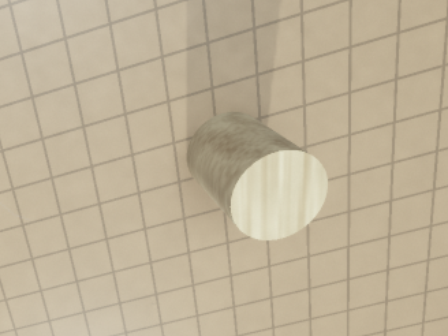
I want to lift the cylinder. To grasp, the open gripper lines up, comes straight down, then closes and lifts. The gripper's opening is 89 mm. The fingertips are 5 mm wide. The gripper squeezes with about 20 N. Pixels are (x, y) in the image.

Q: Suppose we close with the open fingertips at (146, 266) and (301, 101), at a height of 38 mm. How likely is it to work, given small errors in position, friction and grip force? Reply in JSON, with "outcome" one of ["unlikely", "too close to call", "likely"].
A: {"outcome": "too close to call"}
